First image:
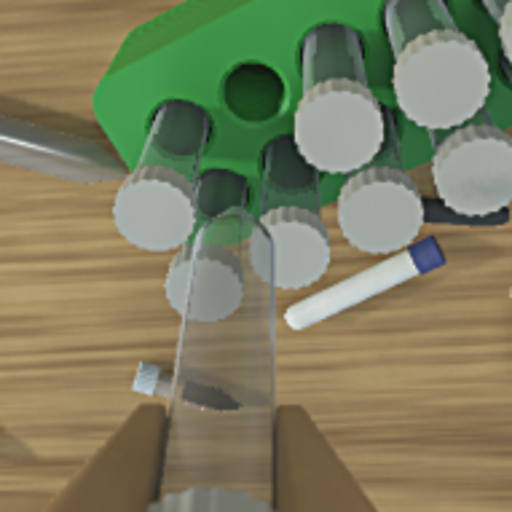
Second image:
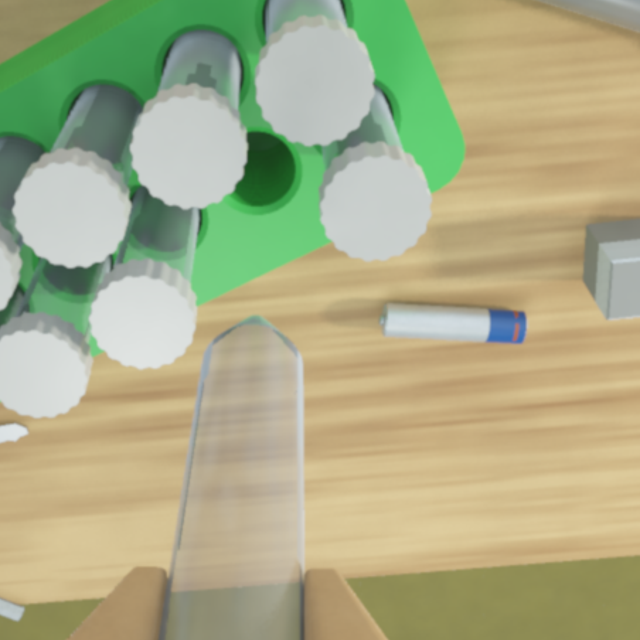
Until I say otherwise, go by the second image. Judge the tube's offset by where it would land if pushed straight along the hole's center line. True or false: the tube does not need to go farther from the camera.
True

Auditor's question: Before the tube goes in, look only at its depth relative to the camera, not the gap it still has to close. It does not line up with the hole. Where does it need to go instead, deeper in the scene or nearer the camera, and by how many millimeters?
Nearer the camera, 1.2 mm

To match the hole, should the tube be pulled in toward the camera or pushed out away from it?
Pulled in

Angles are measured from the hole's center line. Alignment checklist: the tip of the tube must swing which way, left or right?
left

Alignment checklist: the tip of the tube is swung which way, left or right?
right

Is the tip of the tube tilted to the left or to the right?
The tip is tilted to the right.
